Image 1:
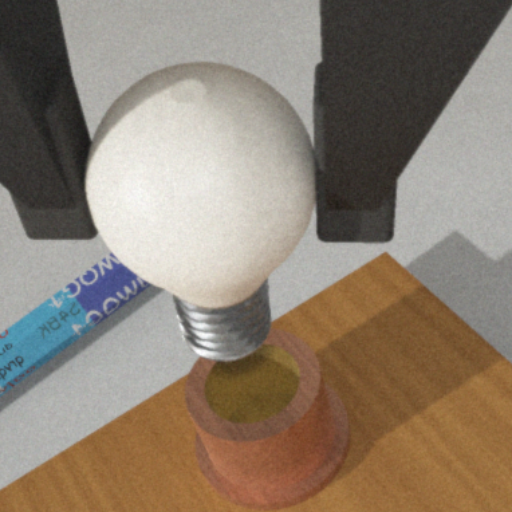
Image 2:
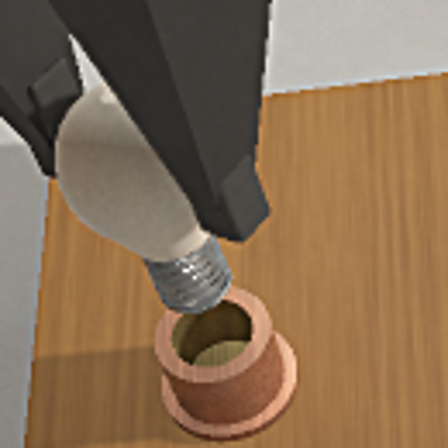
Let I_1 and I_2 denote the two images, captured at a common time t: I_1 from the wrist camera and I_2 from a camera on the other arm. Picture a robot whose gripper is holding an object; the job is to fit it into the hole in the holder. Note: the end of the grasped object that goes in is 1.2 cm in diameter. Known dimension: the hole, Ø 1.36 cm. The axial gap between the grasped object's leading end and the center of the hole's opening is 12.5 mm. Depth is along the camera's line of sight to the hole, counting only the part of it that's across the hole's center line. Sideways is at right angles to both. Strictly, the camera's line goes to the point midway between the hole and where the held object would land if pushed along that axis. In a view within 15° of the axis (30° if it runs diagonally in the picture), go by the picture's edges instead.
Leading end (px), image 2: (197, 288)
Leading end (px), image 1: (226, 325)
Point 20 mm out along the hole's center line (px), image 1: (216, 287)
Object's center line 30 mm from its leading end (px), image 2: (133, 142)
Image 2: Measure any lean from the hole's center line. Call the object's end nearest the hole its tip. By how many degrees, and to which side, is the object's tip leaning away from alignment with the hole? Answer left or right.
2.1 degrees, right
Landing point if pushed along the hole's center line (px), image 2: (214, 334)
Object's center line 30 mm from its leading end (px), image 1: (198, 157)
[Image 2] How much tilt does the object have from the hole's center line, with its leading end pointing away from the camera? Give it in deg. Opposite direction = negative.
-9.1
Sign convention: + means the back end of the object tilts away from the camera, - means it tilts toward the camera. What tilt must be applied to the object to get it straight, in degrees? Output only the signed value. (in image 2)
-9.1
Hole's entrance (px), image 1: (251, 382)
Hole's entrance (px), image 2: (212, 333)
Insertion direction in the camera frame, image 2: [0.12, 0.54, 0.83]
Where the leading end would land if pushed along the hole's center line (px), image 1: (248, 382)
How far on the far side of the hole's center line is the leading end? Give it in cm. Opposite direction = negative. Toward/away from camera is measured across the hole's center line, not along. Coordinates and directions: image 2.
-0.05
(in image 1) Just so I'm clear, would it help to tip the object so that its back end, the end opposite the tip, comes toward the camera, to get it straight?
No
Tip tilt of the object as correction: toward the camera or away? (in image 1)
As correction, the tip should be tilted 6.6° toward the camera.
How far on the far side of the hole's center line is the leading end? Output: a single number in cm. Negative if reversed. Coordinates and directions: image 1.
+0.02
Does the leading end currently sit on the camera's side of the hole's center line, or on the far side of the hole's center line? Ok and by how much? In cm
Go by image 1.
Far side, 0.02 cm
